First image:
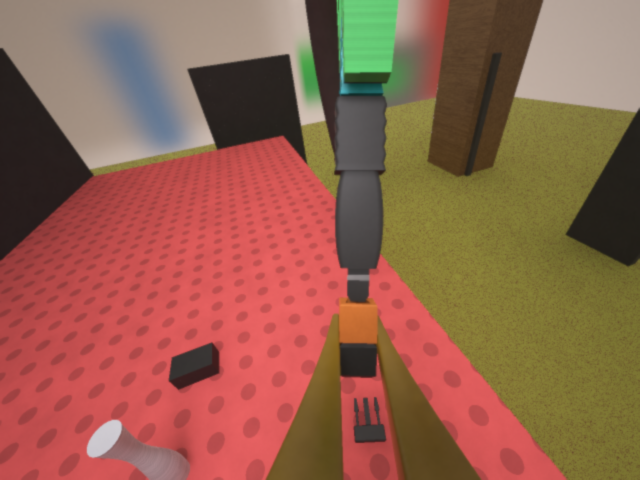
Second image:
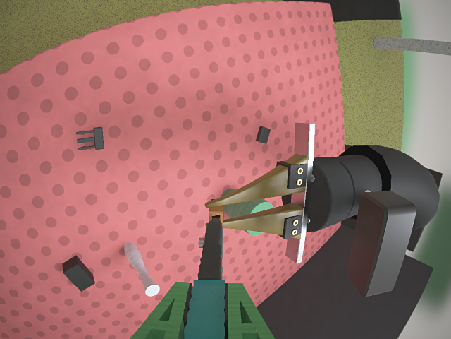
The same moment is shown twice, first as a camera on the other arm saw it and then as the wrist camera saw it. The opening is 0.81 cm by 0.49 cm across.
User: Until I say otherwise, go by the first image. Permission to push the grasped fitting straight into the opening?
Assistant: Yes. It's lined up and straight, so slide it straight in.
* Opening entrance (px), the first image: (357, 301)
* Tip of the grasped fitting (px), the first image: (357, 300)
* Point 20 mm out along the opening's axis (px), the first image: (358, 240)
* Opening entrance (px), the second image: (216, 221)
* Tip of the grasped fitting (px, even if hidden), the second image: (216, 221)
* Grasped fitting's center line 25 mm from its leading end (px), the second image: (214, 241)
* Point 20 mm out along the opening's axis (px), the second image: (214, 236)
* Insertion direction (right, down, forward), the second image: [0.00, -0.21, 0.98]
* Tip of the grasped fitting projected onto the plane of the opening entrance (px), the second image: (216, 221)
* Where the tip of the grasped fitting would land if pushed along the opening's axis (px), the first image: (357, 301)
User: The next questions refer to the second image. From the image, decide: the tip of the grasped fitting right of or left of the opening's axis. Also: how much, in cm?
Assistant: 0.00 cm
